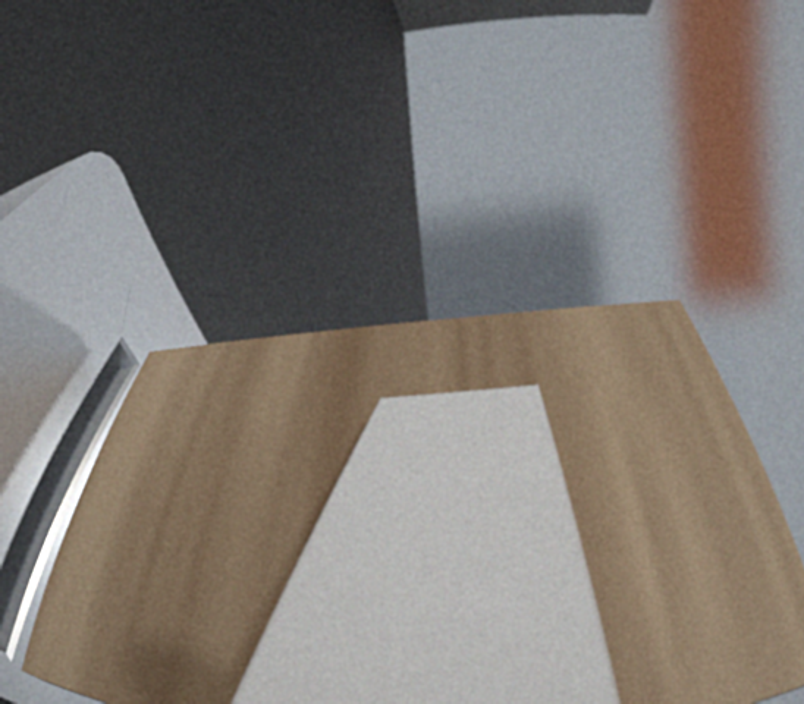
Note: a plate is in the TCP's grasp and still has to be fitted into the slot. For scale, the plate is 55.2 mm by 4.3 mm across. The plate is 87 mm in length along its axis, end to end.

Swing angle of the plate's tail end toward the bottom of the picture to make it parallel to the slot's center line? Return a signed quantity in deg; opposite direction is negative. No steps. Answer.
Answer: 1
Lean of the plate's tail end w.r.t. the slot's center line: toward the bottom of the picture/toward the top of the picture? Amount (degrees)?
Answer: Up, 1°
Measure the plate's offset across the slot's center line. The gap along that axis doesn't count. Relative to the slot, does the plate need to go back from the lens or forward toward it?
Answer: Back from the lens, 1 mm.
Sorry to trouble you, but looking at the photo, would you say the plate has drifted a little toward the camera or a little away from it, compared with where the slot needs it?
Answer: toward
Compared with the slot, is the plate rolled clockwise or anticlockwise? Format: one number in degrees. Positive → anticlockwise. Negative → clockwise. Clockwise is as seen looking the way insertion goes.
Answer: 0
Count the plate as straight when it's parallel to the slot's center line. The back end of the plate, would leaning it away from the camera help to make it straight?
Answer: No
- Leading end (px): [91, 494]
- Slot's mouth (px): [59, 479]
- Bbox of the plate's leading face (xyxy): [20, 351, 159, 681]
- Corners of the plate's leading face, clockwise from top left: [148, 351], [159, 369], [43, 681], [20, 670]
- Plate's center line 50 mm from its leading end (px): [436, 493]
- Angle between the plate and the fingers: 92°
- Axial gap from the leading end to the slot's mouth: 9 mm
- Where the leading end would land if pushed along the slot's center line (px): [54, 491]
